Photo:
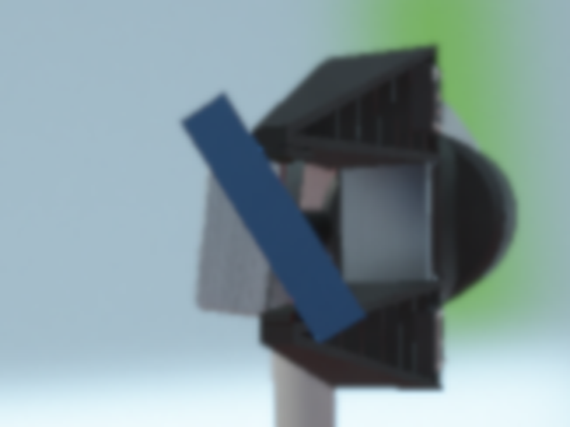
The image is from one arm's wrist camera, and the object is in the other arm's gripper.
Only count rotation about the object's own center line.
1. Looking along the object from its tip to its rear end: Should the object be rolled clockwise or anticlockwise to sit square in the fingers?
clockwise

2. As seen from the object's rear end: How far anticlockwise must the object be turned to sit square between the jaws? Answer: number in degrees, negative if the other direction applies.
30
